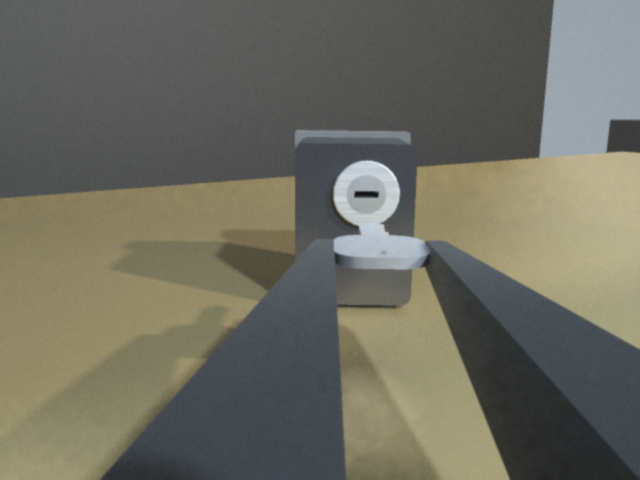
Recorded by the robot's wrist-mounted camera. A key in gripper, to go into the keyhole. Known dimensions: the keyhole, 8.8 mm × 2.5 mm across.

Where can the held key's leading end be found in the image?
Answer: (371, 225)
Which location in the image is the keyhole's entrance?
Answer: (366, 194)
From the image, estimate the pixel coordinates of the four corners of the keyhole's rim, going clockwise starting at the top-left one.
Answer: (354, 190), (378, 191), (378, 198), (354, 197)
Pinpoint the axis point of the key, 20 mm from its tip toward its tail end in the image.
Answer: (376, 240)
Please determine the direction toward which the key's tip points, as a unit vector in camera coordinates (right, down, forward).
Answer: [0.01, -0.23, 0.97]
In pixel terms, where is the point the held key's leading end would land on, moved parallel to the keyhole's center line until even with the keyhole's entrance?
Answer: (366, 210)
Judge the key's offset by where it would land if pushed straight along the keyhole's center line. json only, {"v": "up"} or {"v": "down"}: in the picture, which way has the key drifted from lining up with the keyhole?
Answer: {"v": "down"}
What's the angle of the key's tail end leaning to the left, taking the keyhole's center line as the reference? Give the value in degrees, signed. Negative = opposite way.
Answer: 0
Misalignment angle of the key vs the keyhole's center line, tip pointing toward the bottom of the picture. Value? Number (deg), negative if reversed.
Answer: 0
